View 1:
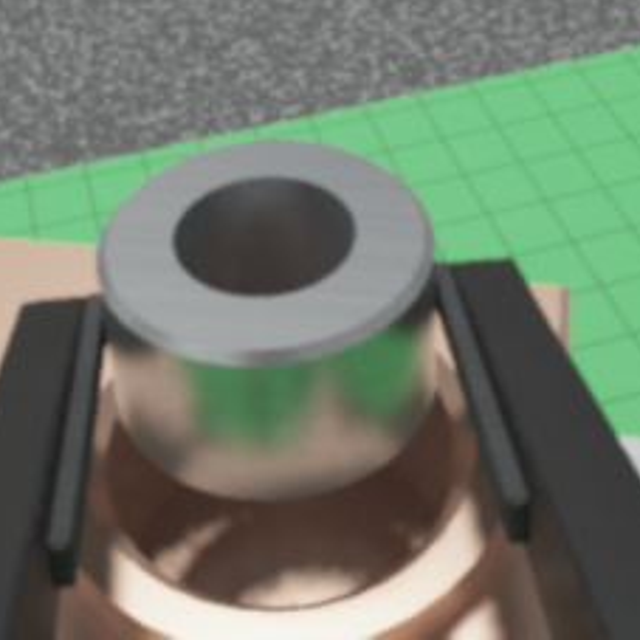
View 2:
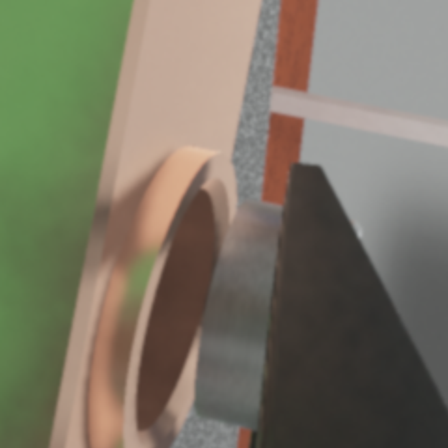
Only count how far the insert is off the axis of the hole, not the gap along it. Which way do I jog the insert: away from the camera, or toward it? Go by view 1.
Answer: toward
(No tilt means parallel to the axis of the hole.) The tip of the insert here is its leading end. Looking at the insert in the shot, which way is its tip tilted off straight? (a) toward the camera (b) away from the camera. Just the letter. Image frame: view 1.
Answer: a
